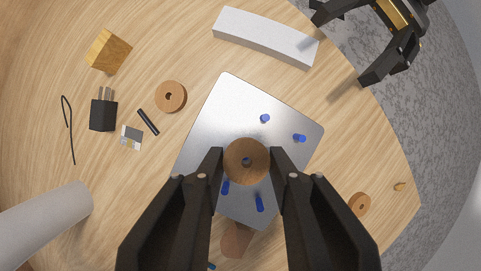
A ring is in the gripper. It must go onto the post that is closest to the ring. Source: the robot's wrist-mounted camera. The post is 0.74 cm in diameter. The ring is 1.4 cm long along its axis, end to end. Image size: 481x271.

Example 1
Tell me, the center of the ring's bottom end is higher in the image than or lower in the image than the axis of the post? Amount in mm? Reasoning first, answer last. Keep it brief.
Leading end at (245, 159), post at (244, 156)
Gap along the axis ≈ 8.9 mm
Pushed straight on, it lands at (245, 156)
Its miss has a component of 0.5 px toward the bottom of the picture
Scale that way ≈ 1.07 px/mm
Offset = 0.5 / 1.07 = 0.5 mm
Final answer: Lower, 0.5 mm
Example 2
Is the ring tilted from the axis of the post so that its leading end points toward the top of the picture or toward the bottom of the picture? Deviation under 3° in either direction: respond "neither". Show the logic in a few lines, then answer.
Leading end at (245, 159)
10 mm back along its center line: (246, 161)
If it were straight, that would be at (246, 161)
The difference has a component of 0.0 px toward the top of the picture
At about 1.21 px/mm, that's 0.0 / 1.21 = 0.0 mm
Its tail end leans asin(0.0 / 10) = 0° that way
Final answer: neither
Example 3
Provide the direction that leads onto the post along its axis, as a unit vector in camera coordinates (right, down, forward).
[0.00, -0.08, 1.00]
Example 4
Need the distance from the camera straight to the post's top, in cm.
16.0 cm
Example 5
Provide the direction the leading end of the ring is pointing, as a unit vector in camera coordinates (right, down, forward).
[-0.03, -0.08, 1.00]
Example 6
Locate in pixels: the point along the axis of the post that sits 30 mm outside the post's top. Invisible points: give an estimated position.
(245, 164)
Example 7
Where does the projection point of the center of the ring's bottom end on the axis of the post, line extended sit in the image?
(245, 158)
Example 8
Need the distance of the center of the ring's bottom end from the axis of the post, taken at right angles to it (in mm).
0.8 mm
